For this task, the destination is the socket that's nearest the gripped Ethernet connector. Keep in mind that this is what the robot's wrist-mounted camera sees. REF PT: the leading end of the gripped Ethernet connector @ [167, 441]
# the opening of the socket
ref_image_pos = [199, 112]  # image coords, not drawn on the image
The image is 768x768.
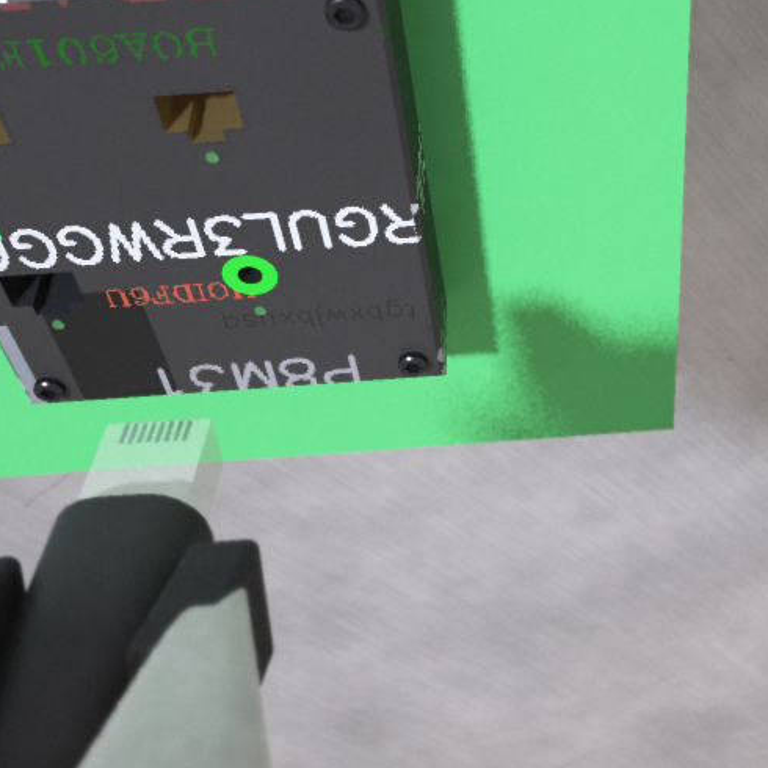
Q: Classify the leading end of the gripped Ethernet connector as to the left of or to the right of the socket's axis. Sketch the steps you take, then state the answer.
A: Tip at [167, 441], socket at [199, 112]
Gap along the axis ≈ 65.4 mm
Pushed straight in, it lands at [229, 87]
Its miss has a component of 25.1 px to the right
Scale that way ≈ 7.12 px/mm
Offset = 25.1 / 7.12 = 3.5 mm
=> Right

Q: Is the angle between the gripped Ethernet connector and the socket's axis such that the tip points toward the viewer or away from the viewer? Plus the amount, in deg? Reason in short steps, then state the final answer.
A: If it were straight, the gripped Ethernet connector would be seen about 53° from end-on
It's seen about 42° from end-on
Its tail end leans 53 - 42 = 11° toward the viewer, so its tip points away from the viewer
=> Away, 11°

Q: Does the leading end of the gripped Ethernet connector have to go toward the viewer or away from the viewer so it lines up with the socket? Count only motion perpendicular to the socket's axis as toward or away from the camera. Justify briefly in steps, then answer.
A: Tip at [167, 441], socket at [199, 112]
Gap along the axis ≈ 65.4 mm
Pushed straight in, it lands at [229, 87]
Its miss has a component of 30.7 px toward the viewer
Scale that way ≈ 5.36 px/mm
Offset = 30.7 / 5.36 = 5.7 mm
=> Away

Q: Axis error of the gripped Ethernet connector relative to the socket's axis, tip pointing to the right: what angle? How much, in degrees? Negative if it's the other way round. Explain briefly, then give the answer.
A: Tip at [167, 441]
30 mm back along its center line: [99, 644]
If it were straight, that would be at [125, 682]
The difference has a component of 31.9 px to the left
At about 10.82 px/mm, that's 31.9 / 10.82 = 2.9 mm
Its tail end leans asin(2.9 / 30) = 6° that way, so its tip points to the right
=> +6
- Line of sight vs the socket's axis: 39°
